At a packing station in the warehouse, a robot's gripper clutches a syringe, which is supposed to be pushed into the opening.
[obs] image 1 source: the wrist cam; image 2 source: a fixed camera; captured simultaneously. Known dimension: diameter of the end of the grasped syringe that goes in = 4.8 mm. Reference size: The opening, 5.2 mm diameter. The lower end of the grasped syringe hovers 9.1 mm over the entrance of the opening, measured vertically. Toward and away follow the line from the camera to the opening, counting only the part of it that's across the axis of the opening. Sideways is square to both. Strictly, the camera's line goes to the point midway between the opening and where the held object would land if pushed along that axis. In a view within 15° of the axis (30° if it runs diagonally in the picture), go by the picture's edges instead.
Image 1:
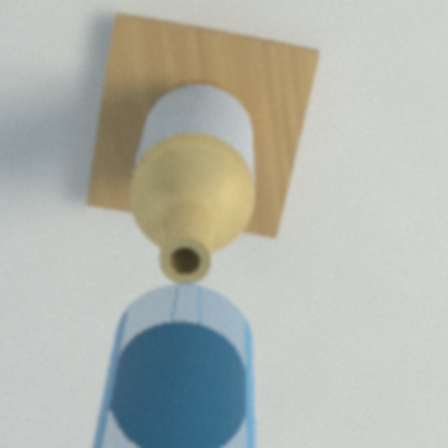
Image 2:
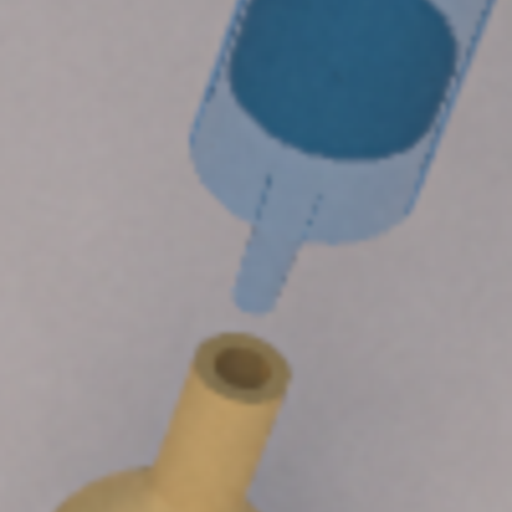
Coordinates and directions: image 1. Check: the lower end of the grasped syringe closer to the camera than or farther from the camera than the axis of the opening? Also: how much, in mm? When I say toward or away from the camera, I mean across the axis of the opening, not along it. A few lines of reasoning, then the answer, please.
Image 1: tip at (188, 291), opening at (185, 261)
Image 2: tip at (253, 298), opening at (242, 367)
Let g be the gap along the axis, d the offset away from image 1's camera, and s the offset to the right in image 1
s ≈ 1.0 mm
In image 1 it looks 4.8 mm out along the axis: 0.43 g + 0.9 d - 0.01 s = 4.8
In image 2 it looks 6.1 mm out along the axis: 0.72 g + 0.18 d - 0.67 s = 6.1
Solving: g = 9.2 mm, d = 1.0 mm
=> 1.0 mm farther
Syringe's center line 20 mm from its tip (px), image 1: (182, 355)
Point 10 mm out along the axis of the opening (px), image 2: (271, 290)
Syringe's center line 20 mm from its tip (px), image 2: (313, 138)
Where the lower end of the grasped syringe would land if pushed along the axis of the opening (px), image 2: (227, 368)
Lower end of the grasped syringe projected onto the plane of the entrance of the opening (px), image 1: (190, 267)
